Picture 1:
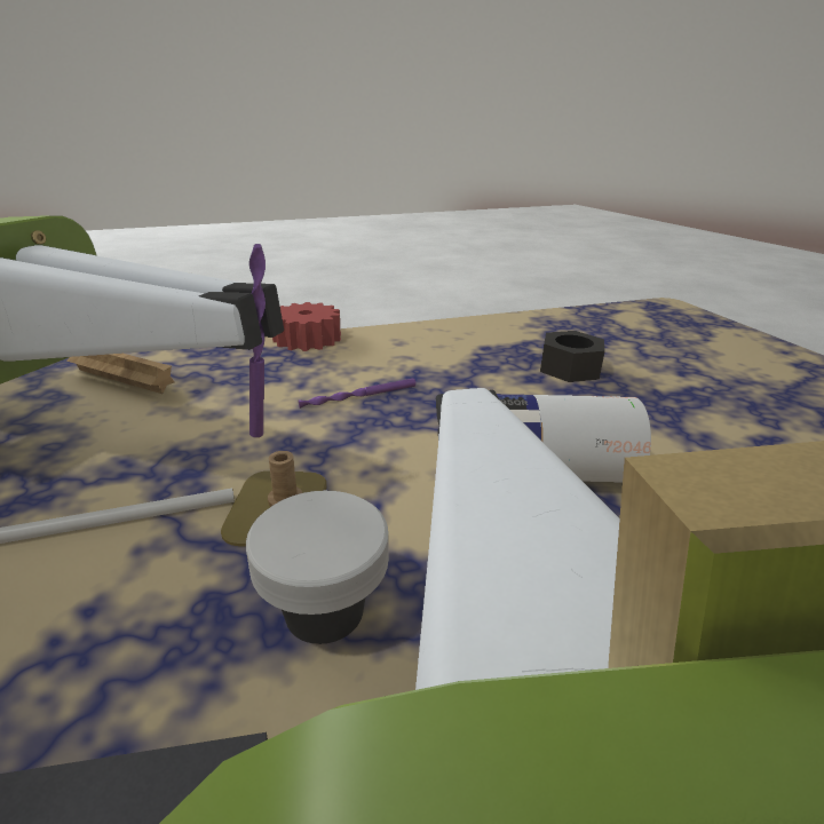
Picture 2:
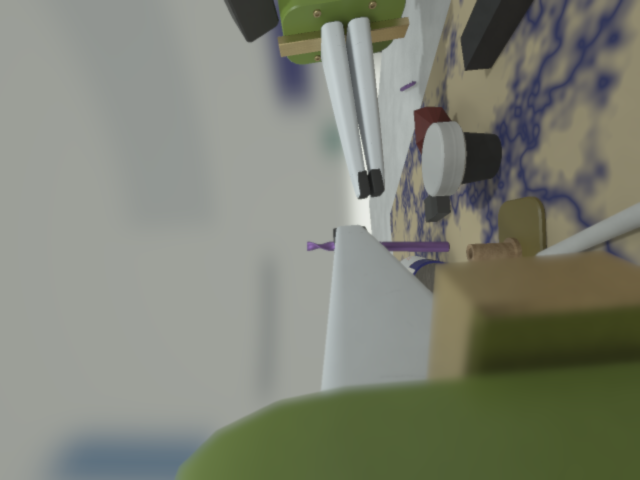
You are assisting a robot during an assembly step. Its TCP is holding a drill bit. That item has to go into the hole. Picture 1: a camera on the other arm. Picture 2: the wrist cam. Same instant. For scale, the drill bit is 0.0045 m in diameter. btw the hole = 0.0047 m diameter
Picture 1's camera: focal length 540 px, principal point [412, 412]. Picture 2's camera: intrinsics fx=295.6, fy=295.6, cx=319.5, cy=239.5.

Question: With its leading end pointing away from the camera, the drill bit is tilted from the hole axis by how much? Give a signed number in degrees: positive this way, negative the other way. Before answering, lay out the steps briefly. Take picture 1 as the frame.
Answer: If it were straight, the drill bit would be seen about 60° from end-on
It's seen about 55° from end-on
Its tail end leans 60 - 55 = 5° nearer to the camera, so its leading end points further from the camera
Answer: +5

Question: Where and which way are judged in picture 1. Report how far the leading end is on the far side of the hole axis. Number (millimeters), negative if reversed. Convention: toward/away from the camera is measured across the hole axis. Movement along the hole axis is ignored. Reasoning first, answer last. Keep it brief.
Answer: Picture 1: leading end at [256, 434], hole at [281, 457]
Picture 2: leading end at [448, 246], hole at [470, 253]
Let g be the gap along the axis, d the offset away from picture 1's camera, and s the offset to the right in picture 1
s ≈ -7.0 mm
In picture 1 it looks 8.3 mm out along the axis: 0.84 g + 0.54 d + 0.01 s = 8.3
In picture 2 it looks -3.2 mm across the axis (down is positive): 0.97 d + 0.24 s = -3.2
Solving: g = 11.0 mm, d = -1.6 mm
Answer: -1.6

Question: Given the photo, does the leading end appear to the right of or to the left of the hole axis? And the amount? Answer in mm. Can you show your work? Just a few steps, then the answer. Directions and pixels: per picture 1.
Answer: Leading end at [256, 434], hole at [281, 457]
Gap along the axis ≈ 10.9 mm
Pushed straight in, it lands at [260, 462]
Its miss has a component of 21.2 px to the left
Scale that way ≈ 3.04 px/mm
Offset = 21.2 / 3.04 = 7.0 mm
Answer: 7.0 mm left

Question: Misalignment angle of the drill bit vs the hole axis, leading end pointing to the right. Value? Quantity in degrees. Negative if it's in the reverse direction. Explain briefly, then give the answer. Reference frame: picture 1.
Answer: Leading end at [256, 434]
50 mm back along its center line: [257, 288]
If it were straight, that would be at [236, 283]
The difference has a component of 20.6 px to the right
At about 3.68 px/mm, that's 20.6 / 3.68 = 5.6 mm
Its tail end leans asin(5.6 / 50) = 6° that way, so its leading end points to the left
Answer: -6
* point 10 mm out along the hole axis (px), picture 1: [278, 432]
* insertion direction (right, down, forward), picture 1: [-0.02, 0.88, 0.48]
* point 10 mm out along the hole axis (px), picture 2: [446, 254]
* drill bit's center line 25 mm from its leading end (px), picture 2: [388, 246]
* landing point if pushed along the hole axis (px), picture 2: [475, 245]
